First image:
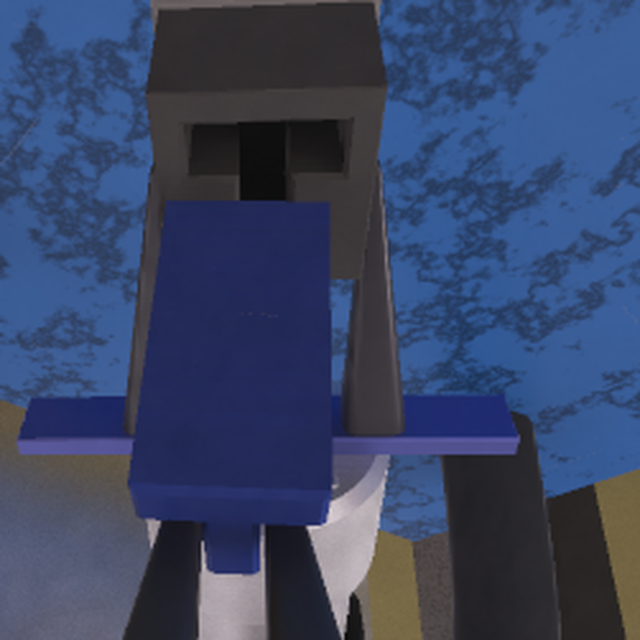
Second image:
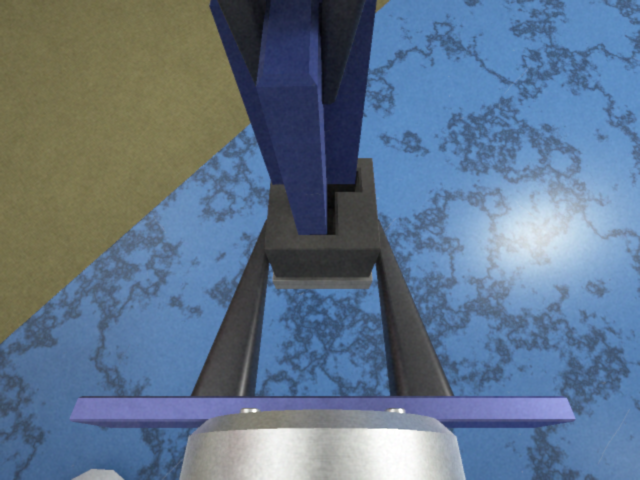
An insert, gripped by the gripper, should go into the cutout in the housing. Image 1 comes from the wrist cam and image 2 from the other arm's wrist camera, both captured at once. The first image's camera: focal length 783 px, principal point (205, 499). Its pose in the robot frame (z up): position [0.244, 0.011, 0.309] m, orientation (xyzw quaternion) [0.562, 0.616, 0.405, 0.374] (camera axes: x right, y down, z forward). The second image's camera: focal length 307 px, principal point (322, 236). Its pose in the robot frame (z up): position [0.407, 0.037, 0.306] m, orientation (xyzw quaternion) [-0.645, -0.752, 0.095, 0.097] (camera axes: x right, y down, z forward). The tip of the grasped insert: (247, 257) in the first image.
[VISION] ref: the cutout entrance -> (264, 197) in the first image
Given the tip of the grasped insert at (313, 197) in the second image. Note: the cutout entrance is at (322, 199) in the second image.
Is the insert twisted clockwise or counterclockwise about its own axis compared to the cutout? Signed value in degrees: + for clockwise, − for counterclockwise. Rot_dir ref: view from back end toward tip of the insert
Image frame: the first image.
+1
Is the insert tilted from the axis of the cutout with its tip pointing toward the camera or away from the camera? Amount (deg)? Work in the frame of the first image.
Toward, 5°
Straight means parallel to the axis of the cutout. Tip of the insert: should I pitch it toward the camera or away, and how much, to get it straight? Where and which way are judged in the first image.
Away, 5°
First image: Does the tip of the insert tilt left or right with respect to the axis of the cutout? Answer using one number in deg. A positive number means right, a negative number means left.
+2
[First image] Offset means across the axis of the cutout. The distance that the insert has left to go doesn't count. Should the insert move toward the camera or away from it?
toward
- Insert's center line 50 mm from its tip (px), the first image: (234, 475)
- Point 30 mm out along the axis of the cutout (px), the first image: (264, 301)
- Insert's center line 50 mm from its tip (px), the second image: (297, 75)
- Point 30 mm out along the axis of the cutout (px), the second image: (322, 145)
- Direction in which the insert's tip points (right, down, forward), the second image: [0.03, 0.37, 0.93]
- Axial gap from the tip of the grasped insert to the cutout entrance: 10.7 mm
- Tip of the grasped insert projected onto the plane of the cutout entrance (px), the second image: (314, 213)
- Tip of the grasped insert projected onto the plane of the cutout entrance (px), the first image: (248, 223)
